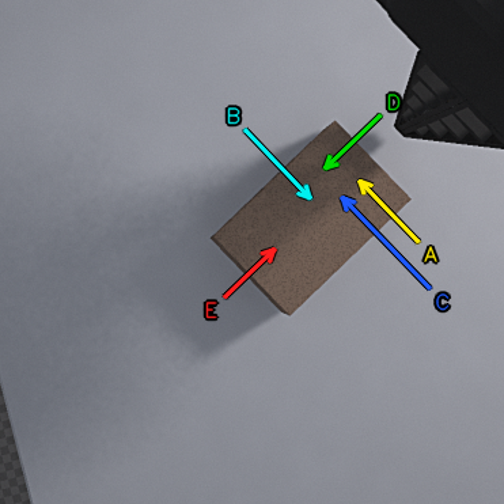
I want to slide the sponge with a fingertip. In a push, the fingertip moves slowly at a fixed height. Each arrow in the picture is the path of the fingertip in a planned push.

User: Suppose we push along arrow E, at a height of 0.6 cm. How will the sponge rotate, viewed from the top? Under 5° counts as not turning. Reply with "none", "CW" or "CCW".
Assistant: none
